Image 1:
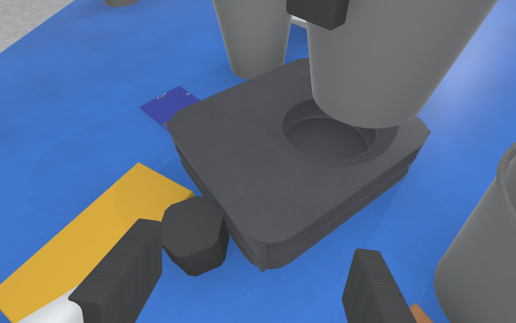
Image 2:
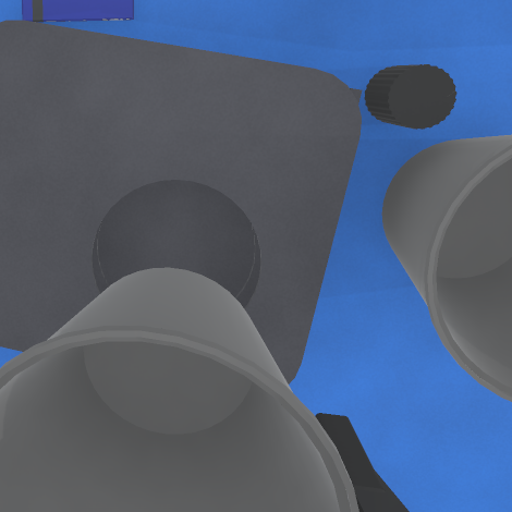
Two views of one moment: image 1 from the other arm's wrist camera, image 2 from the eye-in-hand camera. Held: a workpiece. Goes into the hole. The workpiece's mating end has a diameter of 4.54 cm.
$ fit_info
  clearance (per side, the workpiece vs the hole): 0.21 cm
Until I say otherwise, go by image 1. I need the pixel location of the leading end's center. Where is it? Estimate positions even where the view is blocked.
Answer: (366, 90)

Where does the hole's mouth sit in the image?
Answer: (328, 124)

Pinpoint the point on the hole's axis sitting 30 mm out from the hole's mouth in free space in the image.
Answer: (337, 74)

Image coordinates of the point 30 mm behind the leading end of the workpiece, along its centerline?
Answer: (385, 18)

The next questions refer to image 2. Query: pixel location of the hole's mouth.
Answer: (174, 262)

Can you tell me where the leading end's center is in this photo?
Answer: (167, 353)

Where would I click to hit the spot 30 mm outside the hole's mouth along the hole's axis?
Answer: (174, 296)

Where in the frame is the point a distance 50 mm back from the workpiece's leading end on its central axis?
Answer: (148, 466)

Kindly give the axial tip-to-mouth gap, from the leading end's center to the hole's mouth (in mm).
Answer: 29.5 mm

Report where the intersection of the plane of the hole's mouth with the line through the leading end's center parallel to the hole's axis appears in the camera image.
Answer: (168, 312)

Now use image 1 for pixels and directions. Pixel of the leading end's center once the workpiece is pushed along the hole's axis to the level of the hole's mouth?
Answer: (351, 139)

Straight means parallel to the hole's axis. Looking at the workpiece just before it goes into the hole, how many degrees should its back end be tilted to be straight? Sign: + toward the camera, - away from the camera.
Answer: -3°

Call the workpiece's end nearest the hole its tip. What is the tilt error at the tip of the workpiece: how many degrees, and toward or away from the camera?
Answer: 3° away from the camera

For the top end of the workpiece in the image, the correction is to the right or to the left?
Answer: right

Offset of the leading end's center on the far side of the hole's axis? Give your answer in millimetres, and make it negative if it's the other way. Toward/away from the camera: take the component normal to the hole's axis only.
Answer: -7.9

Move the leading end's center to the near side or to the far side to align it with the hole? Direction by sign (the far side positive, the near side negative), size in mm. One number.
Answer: 7.9
